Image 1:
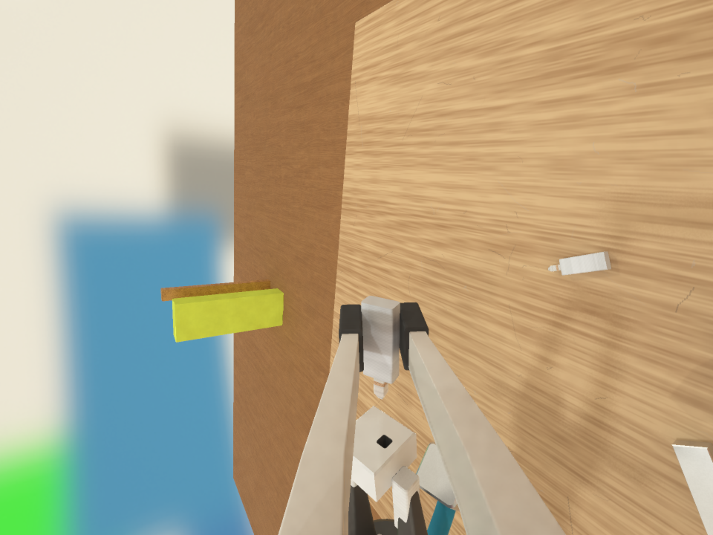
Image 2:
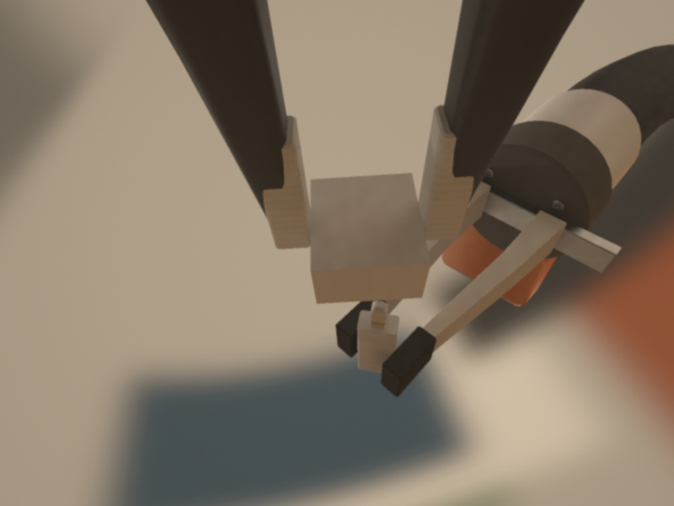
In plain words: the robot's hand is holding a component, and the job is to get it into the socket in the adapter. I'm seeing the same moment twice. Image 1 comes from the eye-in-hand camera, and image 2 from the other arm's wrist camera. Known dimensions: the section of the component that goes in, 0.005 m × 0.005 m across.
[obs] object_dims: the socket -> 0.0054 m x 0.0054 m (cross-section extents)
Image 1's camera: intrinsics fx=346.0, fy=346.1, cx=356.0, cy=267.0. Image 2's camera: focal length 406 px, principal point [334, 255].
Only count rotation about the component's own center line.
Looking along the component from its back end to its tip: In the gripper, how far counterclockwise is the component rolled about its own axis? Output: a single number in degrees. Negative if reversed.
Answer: -32
